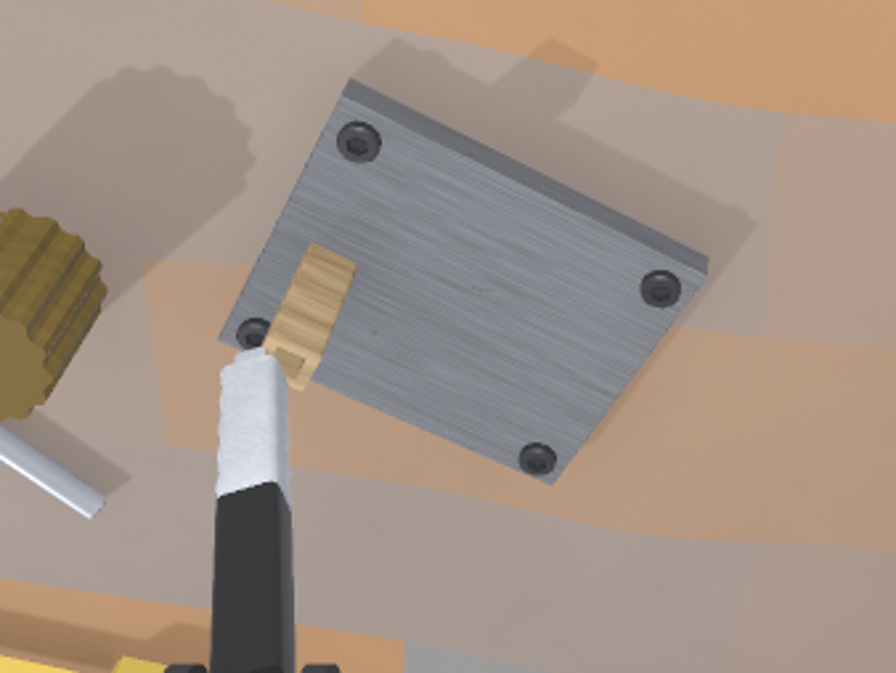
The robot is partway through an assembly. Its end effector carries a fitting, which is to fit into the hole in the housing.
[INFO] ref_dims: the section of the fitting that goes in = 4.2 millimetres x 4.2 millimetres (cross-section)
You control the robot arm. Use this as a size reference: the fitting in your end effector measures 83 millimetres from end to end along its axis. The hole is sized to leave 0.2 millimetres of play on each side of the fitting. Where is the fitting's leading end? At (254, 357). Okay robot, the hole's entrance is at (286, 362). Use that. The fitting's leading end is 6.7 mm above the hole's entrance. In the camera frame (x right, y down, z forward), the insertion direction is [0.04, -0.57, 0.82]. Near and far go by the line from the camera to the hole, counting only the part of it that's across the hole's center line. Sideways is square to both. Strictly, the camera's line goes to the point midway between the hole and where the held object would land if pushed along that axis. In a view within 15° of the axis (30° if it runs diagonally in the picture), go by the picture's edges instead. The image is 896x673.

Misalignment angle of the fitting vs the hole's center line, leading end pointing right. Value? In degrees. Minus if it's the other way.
-13
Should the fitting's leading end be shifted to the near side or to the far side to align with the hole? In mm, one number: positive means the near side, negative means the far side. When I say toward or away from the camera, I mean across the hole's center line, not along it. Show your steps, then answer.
Leading end at (254, 357), hole at (286, 362)
Gap along the axis ≈ 6.7 mm
Pushed straight in, it lands at (268, 328)
Its miss has a component of 25.6 px to the near side
Scale that way ≈ 5.02 px/mm
Offset = 25.6 / 5.02 = 5.1 mm
=> -5.1
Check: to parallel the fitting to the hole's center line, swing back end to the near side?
no
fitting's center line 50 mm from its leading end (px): (253, 608)
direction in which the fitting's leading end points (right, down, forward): [-0.25, -0.51, 0.82]
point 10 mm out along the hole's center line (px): (267, 407)
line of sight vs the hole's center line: 44 degrees
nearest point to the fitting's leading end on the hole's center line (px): (273, 392)
